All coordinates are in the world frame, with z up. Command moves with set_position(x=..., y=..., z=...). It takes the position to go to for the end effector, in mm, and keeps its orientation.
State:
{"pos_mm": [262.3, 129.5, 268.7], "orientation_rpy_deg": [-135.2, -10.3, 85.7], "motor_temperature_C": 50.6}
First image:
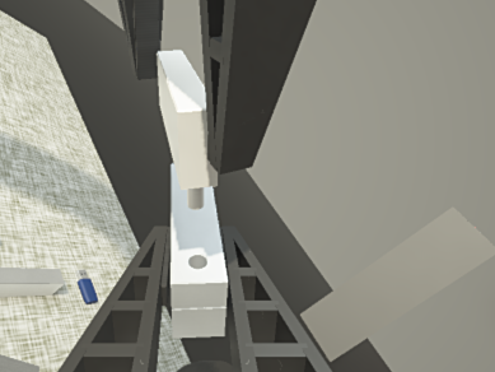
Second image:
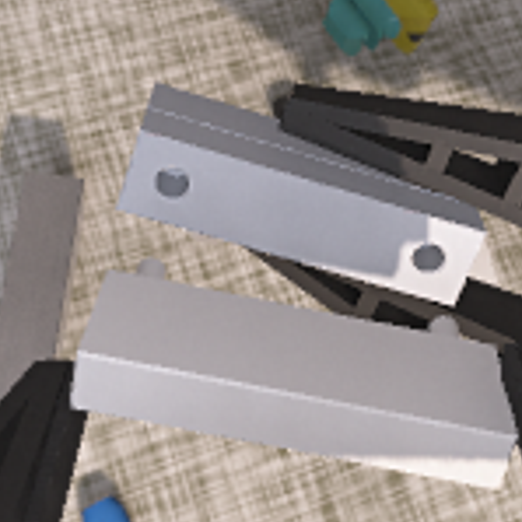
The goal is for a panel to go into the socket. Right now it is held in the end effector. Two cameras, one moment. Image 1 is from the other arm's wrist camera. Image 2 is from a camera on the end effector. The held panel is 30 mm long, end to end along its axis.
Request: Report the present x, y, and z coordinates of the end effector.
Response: [262.3, 129.5, 268.7]
